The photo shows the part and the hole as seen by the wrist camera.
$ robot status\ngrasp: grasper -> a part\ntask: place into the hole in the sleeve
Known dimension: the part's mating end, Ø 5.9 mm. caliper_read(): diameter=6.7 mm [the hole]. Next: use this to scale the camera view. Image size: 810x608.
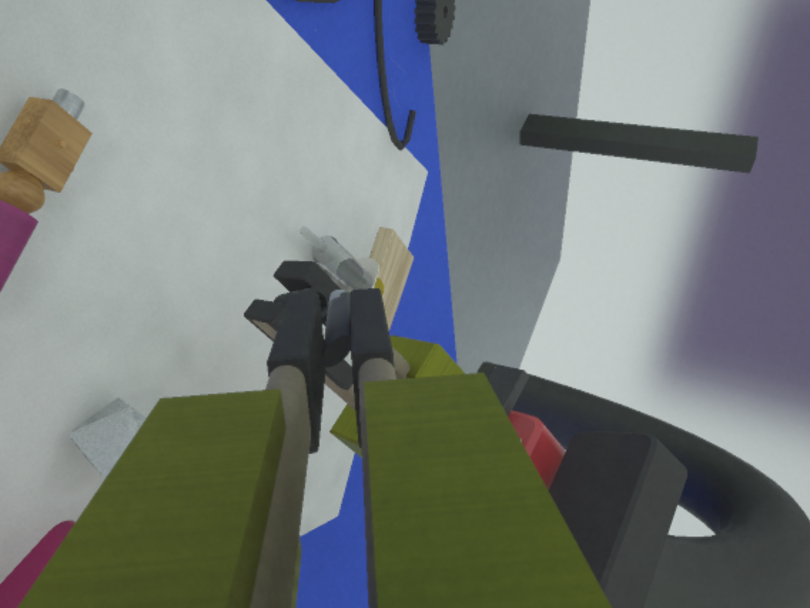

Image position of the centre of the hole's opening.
[316, 302]
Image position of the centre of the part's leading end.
[339, 299]
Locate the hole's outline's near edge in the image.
[306, 304]
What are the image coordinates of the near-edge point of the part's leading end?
[329, 299]
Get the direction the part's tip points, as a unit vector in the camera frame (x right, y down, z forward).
[-0.03, -0.31, 0.95]
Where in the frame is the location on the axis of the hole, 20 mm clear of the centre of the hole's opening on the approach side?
[345, 298]
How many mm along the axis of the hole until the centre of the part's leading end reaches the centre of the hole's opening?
12.9 mm
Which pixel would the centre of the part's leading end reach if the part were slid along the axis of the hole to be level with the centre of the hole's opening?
[321, 301]
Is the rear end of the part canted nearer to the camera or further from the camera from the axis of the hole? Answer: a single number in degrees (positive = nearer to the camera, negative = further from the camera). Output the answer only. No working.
+29
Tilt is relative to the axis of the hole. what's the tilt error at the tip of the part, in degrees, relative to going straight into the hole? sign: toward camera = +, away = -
-29°
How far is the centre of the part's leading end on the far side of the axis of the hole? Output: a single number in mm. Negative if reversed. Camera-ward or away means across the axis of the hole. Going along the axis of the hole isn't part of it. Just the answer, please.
+1.6
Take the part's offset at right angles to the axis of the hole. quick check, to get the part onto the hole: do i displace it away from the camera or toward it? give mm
toward the camera, 1.6 mm
